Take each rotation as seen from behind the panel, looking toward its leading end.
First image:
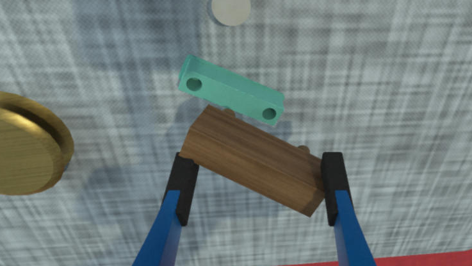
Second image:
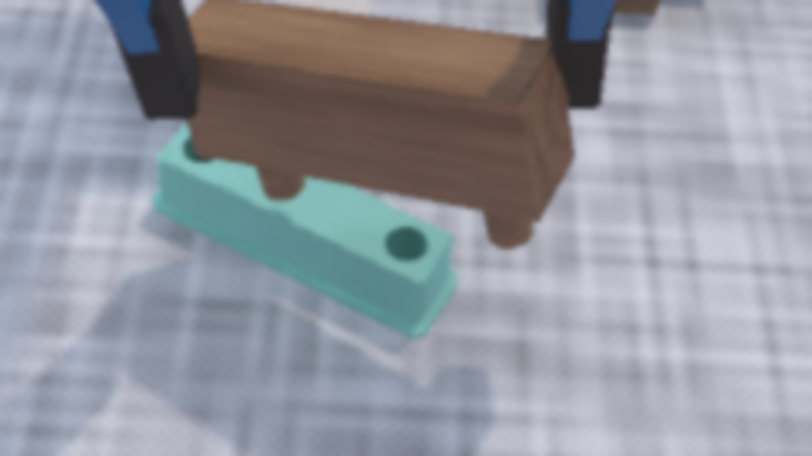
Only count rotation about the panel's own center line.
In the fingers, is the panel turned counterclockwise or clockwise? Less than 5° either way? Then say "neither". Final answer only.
Clockwise
